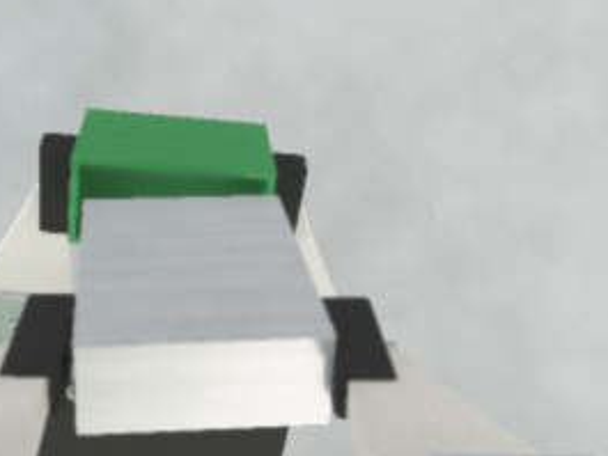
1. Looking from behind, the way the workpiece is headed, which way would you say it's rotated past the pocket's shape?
Counterclockwise.
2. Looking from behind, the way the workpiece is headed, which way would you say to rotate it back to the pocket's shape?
Clockwise.
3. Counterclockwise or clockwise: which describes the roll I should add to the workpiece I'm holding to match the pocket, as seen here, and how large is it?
Clockwise, 5°.
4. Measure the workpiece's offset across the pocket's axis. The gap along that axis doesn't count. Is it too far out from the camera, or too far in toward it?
Too far in toward the camera, 2.0 mm.
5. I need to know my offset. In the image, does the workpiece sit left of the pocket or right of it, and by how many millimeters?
Right of it, 2.1 mm
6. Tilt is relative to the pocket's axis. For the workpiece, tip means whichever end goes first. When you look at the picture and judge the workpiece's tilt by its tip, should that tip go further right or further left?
The tip should go further right.
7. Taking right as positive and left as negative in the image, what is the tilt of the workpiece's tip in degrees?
-4°
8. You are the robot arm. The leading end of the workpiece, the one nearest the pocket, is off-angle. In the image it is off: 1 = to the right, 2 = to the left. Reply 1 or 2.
2
